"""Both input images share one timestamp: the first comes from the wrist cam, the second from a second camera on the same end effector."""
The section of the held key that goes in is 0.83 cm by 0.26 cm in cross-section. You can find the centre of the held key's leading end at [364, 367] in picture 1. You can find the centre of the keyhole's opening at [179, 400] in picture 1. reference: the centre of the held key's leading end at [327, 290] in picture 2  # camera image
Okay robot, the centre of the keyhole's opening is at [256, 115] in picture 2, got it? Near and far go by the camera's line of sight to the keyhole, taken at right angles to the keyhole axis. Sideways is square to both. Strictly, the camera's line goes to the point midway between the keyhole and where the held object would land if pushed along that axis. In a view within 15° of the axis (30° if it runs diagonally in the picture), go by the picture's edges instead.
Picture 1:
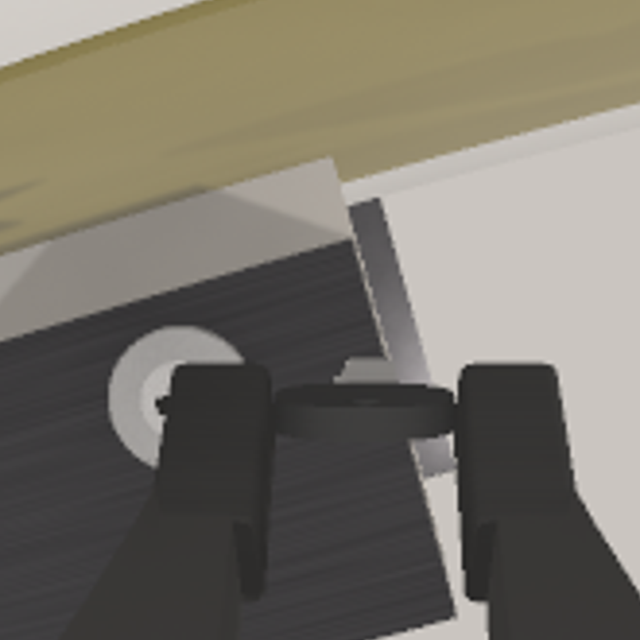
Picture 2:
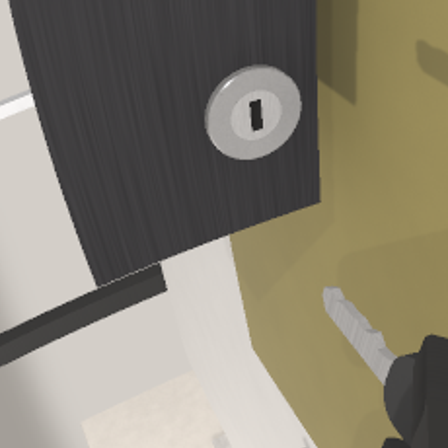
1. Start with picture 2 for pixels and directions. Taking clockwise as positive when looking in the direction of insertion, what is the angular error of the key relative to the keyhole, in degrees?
16°

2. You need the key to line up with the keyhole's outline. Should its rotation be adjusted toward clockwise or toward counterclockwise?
It should be adjusted toward counterclockwise.
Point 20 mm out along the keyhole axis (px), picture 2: [287, 145]

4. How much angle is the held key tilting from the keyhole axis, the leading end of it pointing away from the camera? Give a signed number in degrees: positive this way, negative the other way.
0
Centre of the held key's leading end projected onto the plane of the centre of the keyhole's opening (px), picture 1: [364, 343]
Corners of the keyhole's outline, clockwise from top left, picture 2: [249, 101], [260, 98], [263, 128], [252, 131]
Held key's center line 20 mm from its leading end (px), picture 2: [367, 339]
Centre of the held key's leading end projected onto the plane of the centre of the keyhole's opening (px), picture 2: [270, 218]
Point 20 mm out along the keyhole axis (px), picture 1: [161, 418]
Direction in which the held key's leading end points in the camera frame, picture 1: [0.00, -0.11, 0.99]

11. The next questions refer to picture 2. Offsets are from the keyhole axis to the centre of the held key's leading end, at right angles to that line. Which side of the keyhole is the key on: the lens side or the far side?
the far side
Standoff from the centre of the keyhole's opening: 36.7 mm
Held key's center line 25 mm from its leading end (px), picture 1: [364, 390]

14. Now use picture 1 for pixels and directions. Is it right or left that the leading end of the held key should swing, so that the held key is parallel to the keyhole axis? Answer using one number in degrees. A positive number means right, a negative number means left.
0

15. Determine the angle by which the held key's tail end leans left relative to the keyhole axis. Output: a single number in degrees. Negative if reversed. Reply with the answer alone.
0
